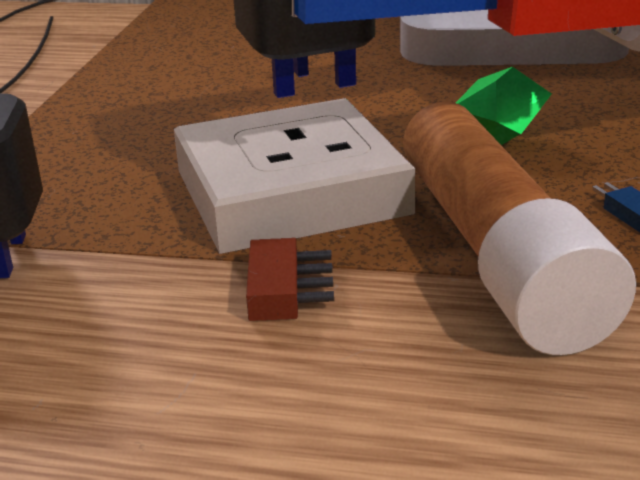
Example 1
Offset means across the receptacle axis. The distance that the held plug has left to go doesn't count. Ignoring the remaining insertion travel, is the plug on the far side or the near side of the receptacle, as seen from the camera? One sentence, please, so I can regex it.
It is on the near side.
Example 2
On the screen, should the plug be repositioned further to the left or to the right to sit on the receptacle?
It should be repositioned further to the left.
